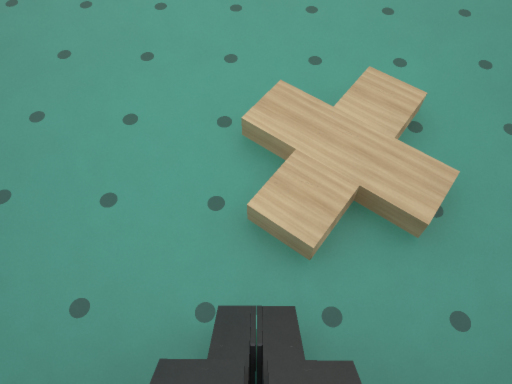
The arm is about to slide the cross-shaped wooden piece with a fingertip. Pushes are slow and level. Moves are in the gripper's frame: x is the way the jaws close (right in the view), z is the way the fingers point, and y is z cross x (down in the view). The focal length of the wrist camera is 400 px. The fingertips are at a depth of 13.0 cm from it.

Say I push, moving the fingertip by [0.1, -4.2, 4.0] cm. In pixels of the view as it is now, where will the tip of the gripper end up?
[259, 178]

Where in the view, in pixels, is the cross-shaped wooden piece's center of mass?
[343, 151]

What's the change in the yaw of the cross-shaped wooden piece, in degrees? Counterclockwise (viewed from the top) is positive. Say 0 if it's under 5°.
-19

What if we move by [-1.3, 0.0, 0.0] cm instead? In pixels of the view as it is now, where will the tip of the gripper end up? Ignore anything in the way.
[217, 325]
